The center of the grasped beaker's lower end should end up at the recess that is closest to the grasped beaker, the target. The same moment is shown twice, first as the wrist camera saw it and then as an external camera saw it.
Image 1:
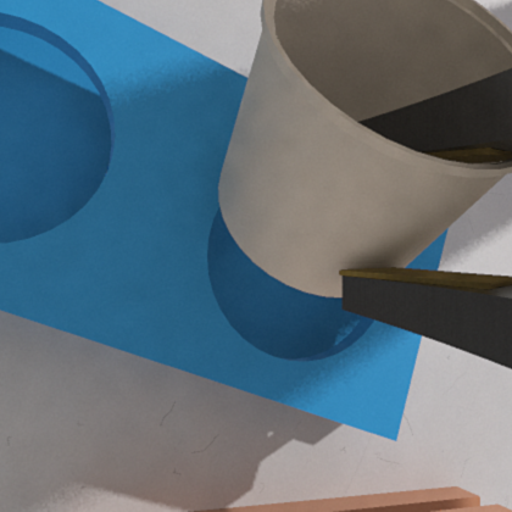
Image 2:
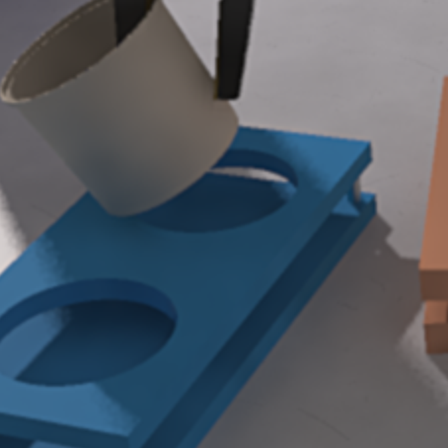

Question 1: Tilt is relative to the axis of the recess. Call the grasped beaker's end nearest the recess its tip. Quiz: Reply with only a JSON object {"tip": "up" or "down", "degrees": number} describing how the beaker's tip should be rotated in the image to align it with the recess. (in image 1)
{"tip": "up", "degrees": 26}
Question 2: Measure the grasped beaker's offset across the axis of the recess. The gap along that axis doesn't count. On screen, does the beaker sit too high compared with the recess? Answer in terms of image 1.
Yes
